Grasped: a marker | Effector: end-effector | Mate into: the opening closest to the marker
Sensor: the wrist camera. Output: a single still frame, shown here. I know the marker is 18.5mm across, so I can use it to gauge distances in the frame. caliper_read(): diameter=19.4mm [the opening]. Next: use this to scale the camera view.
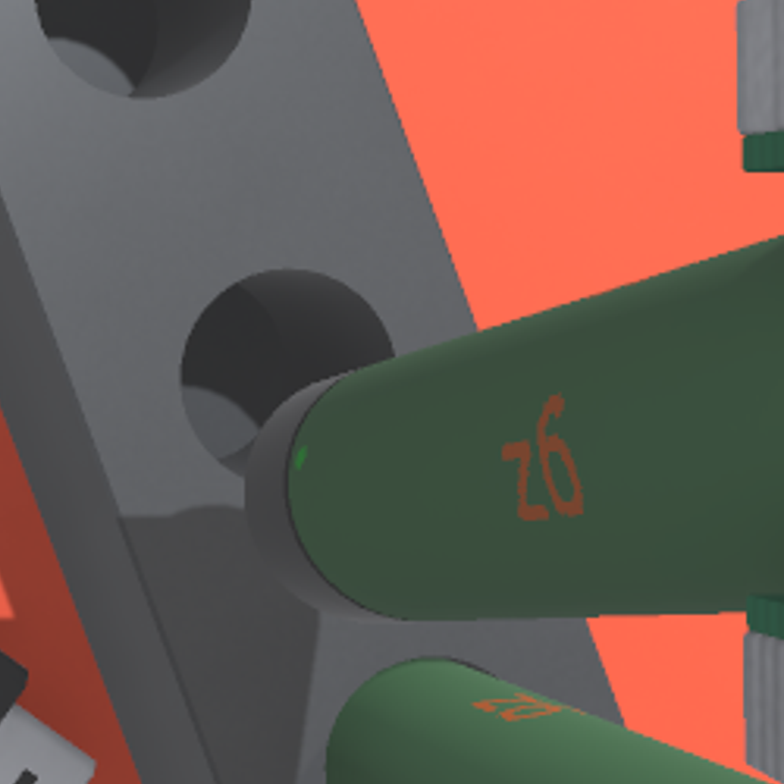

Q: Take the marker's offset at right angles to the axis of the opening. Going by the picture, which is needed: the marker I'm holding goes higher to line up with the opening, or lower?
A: higher

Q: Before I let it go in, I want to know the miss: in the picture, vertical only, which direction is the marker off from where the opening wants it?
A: Down

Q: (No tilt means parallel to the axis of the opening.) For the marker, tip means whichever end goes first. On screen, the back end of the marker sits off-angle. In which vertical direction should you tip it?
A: Down

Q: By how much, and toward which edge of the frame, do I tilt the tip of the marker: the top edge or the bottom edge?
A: 8° toward the top edge

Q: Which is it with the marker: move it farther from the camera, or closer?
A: Move it farther from the camera, 3.8 mm.

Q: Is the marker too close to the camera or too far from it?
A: Too close

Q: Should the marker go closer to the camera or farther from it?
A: Farther
